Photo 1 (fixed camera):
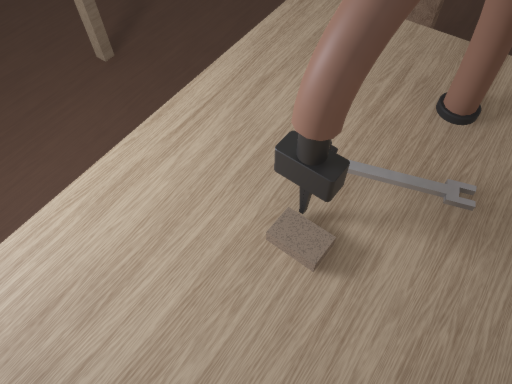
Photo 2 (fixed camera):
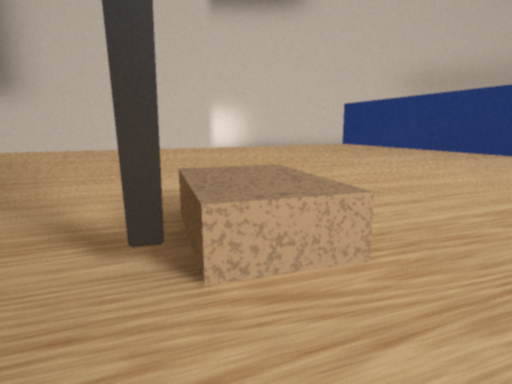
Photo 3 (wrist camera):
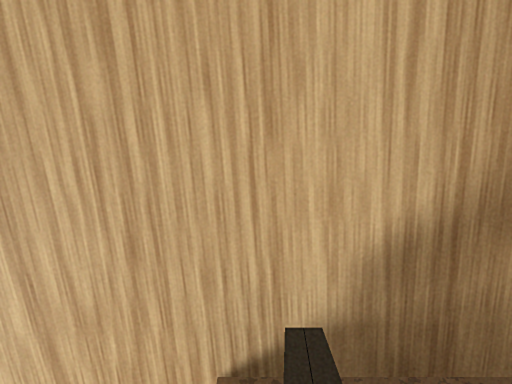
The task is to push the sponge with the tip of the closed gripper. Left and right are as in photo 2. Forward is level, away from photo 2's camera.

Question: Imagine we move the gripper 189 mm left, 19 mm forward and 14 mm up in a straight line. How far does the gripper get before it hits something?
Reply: All the way
